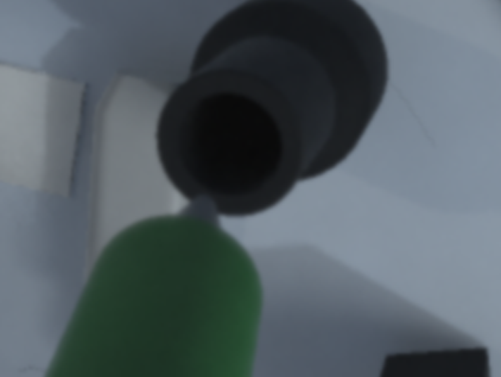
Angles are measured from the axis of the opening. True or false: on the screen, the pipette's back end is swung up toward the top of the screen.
False
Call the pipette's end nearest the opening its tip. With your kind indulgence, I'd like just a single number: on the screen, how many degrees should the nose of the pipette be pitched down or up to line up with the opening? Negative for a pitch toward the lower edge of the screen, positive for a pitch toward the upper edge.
-4°
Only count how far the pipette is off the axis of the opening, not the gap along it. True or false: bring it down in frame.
False
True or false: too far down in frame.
True
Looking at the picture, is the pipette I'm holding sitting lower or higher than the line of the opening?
lower
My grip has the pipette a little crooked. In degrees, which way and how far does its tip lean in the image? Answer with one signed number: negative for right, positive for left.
7°
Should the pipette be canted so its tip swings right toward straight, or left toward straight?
Right
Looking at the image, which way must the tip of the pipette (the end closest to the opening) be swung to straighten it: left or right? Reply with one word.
right
